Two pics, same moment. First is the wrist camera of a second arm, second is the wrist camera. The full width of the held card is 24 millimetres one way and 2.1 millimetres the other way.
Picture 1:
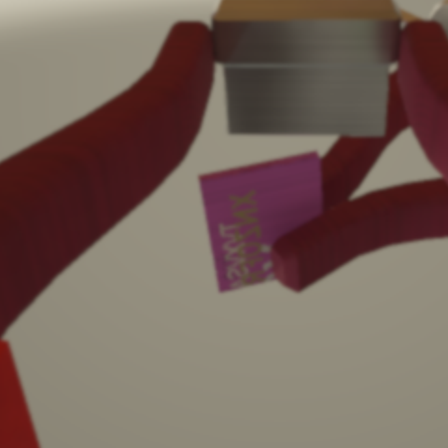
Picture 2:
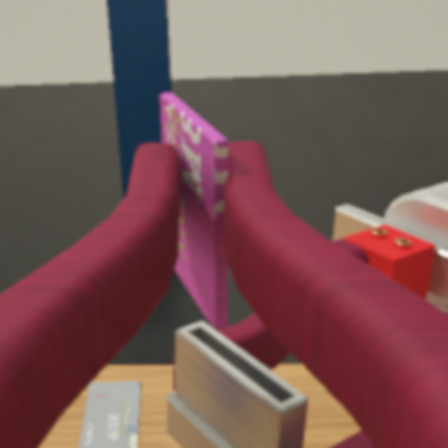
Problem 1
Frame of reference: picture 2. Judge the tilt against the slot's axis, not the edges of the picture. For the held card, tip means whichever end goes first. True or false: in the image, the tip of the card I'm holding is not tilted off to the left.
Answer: True
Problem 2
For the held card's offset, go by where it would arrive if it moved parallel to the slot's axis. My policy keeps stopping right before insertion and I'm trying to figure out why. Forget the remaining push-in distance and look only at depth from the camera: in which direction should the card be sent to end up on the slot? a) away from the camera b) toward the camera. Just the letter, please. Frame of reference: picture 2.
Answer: b
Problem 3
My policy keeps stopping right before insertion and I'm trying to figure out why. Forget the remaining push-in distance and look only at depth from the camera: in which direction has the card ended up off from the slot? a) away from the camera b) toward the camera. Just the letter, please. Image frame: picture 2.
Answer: a
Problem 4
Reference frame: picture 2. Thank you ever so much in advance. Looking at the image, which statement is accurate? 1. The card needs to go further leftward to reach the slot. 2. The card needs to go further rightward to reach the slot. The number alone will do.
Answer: 2
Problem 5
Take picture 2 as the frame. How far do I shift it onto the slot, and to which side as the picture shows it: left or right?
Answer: 7.8 mm to the right
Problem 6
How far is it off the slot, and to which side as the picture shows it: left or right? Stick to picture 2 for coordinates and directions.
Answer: 7.8 mm to the left
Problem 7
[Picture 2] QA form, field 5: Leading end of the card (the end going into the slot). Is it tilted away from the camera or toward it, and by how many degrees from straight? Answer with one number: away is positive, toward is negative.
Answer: 6°
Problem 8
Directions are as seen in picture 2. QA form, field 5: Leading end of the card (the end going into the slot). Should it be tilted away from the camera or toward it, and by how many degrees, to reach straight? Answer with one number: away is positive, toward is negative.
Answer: -6°
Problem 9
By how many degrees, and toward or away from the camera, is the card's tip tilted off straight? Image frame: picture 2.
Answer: 6 degrees, away from the camera.
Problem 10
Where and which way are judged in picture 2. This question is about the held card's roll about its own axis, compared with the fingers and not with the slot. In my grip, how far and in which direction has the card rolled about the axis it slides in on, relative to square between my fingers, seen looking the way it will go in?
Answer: 20° counterclockwise
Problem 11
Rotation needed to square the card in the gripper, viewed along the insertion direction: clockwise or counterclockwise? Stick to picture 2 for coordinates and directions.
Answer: Clockwise
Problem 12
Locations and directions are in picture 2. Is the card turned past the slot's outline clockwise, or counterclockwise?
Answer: clockwise
